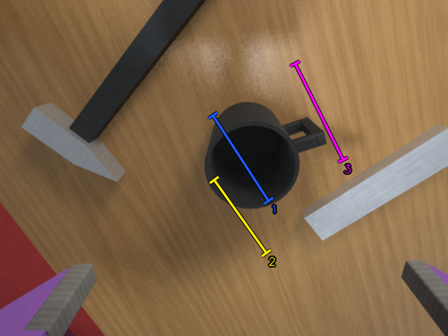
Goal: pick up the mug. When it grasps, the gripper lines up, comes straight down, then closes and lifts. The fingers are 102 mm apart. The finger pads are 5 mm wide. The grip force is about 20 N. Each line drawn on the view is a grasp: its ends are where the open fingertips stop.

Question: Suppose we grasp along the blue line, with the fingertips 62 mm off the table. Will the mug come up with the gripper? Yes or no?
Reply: Yes
